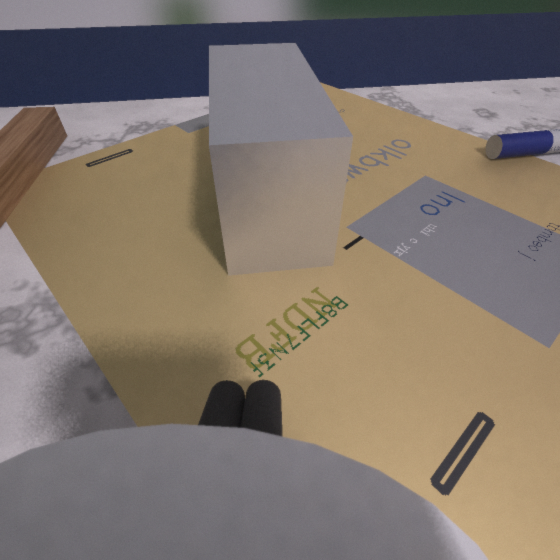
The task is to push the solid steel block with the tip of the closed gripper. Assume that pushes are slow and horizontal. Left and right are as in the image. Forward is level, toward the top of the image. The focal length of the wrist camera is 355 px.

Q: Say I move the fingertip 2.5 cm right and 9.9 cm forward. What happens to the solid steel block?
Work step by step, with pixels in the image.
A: The push goes from (245, 402) to (305, 217).
In the image, it goes mostly up.
The center of mass is at (265, 145). Projected to the push's height, it's at (266, 178).
The push's line passes right of the center of mass.
Pushing up, right of the center of mass, turns it counterclockwise.
Answer: It slides, and turns counterclockwise by about 10° (seen from above).
